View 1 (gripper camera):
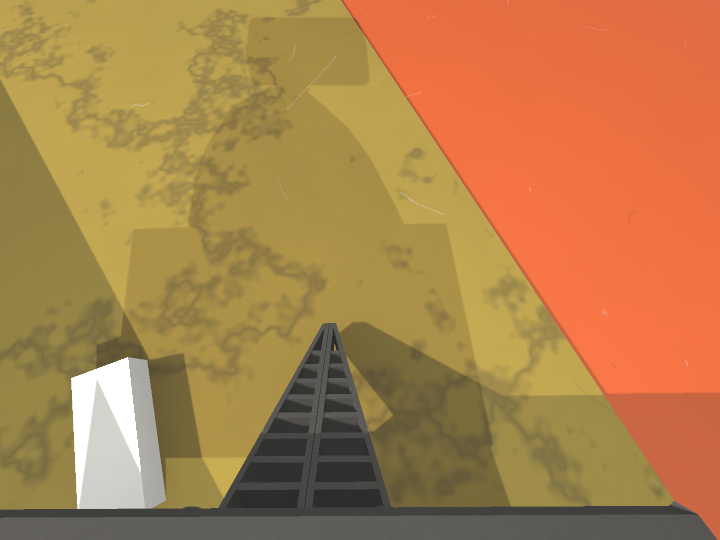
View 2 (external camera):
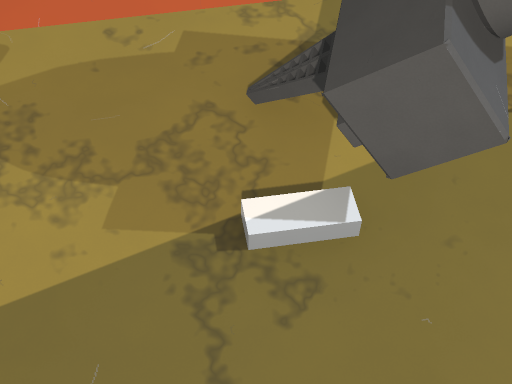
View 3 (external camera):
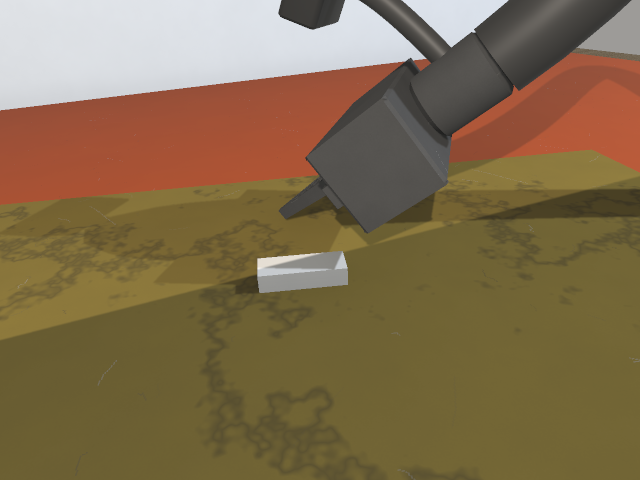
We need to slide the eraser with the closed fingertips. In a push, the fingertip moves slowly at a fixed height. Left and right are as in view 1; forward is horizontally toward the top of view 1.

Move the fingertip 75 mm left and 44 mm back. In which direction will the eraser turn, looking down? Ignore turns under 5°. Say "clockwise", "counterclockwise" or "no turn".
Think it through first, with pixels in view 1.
The push goes from [330, 330] to [117, 453].
In view 1, it goes mostly left.
The center of mass is at [117, 438].
The push's line passes below the center of mass.
Pushing left, below the center of mass, turns it clockwise.
Answer: clockwise
